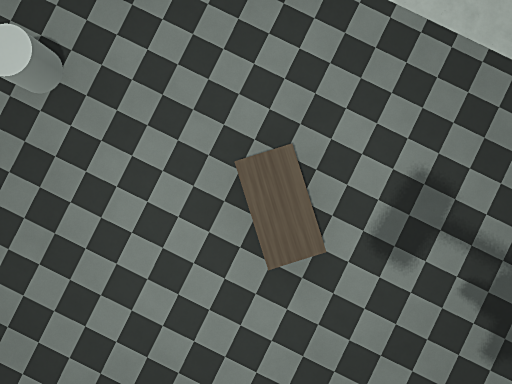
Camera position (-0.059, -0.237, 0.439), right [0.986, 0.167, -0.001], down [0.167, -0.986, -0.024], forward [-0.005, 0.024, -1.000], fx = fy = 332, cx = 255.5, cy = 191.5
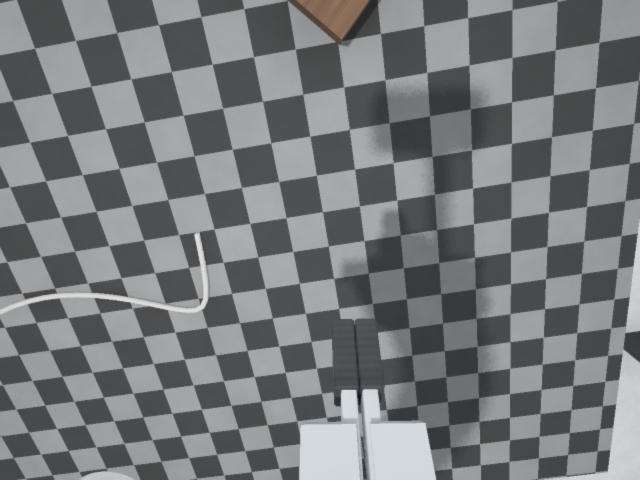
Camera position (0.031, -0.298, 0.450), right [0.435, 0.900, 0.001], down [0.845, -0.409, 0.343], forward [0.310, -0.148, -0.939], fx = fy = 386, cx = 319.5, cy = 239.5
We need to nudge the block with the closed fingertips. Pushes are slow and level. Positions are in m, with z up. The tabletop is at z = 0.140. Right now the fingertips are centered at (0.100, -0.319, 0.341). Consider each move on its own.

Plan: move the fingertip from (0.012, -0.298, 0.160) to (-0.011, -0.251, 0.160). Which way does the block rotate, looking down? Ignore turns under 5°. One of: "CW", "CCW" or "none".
CCW

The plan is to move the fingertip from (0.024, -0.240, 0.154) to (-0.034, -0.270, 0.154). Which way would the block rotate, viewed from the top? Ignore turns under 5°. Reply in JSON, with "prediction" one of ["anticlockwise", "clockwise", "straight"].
{"prediction": "clockwise"}

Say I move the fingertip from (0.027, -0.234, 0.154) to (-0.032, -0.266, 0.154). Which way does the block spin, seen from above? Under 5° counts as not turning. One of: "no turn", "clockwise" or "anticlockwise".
clockwise

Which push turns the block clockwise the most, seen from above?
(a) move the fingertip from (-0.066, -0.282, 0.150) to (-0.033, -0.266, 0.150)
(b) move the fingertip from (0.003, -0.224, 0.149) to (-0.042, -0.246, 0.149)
(b)

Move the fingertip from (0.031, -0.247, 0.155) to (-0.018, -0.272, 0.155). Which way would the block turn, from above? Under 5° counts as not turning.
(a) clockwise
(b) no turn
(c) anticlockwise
a

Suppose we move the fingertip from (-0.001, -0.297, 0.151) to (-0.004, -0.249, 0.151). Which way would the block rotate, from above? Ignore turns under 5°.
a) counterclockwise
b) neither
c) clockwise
a

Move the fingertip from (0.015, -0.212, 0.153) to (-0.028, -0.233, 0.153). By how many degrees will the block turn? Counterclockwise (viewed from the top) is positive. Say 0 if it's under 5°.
0
